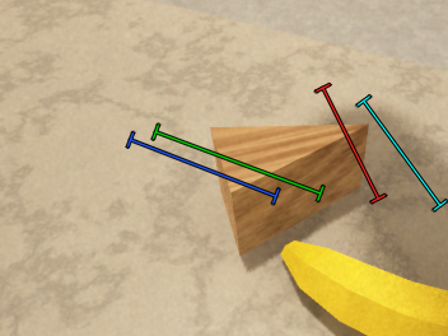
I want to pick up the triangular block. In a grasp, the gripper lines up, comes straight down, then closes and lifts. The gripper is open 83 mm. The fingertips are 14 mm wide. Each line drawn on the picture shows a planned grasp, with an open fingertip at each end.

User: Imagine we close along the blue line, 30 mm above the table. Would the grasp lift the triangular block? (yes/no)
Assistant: no
